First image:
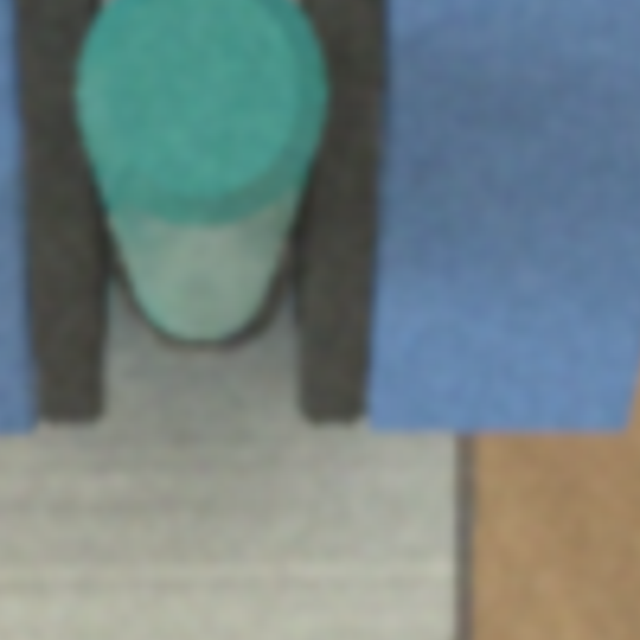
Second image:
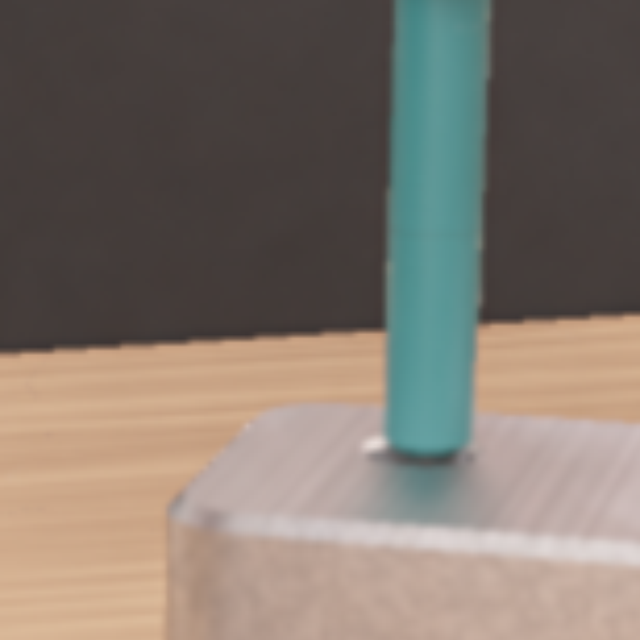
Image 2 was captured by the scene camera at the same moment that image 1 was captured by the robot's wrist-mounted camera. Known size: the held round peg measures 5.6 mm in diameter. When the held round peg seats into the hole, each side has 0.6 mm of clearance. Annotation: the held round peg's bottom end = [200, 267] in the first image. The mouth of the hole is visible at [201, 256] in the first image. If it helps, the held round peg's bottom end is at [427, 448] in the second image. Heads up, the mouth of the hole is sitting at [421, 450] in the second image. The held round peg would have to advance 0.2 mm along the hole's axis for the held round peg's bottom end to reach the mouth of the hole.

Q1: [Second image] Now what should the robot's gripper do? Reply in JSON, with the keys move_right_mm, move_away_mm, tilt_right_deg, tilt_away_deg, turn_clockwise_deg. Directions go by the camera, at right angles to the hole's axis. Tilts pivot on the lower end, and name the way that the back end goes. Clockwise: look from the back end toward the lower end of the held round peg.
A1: {"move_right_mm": -0.4, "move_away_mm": 0.1, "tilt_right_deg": 0, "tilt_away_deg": 0, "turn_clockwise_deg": 0}
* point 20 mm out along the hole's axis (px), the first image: [202, 216]
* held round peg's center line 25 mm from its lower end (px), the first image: [200, 216]
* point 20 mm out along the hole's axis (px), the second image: [431, 129]
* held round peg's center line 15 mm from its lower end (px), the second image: [435, 209]
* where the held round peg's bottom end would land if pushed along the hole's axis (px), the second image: [427, 451]
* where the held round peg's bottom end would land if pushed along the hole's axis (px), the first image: [200, 267]
